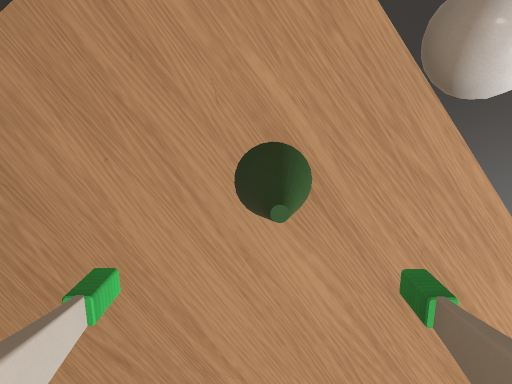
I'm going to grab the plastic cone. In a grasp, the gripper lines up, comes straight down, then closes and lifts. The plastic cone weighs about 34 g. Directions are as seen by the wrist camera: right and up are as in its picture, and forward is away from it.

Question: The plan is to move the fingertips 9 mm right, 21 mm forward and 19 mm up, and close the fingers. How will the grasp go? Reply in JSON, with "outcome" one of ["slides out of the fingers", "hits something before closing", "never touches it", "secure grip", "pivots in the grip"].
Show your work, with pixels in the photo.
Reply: Open fingertips: [158, 225] and [400, 226]
Their height above the table: 44 mm
Way in: clear.
The fingers overlap it by 6 mm from their tips.
They meet a corner or a slope.
That's too steep for friction to hold.
Answer: {"outcome": "slides out of the fingers"}
